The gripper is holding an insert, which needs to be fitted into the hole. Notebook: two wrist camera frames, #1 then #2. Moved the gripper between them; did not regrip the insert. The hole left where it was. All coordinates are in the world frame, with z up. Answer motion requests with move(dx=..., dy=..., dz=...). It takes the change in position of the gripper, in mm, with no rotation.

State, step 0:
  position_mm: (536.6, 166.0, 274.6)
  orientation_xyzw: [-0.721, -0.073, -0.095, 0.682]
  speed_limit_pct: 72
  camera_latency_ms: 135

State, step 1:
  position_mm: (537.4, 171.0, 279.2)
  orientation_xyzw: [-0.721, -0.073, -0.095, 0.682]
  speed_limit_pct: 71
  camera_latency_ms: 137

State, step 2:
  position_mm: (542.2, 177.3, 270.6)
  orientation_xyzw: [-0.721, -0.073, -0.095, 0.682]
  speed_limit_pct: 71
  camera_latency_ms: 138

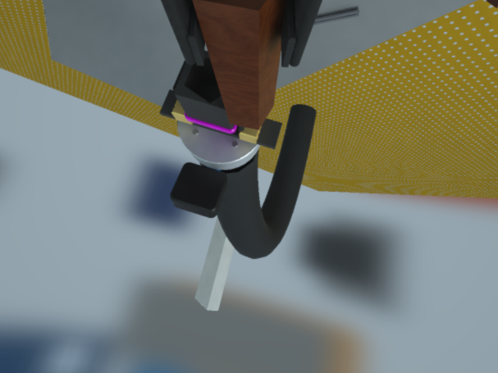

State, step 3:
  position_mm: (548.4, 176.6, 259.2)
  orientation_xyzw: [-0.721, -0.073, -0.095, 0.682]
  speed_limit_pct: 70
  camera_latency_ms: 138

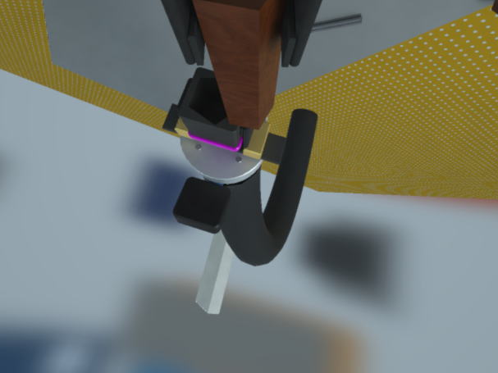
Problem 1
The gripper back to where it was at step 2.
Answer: move(dx=-6.2, dy=0.7, dz=11.4)
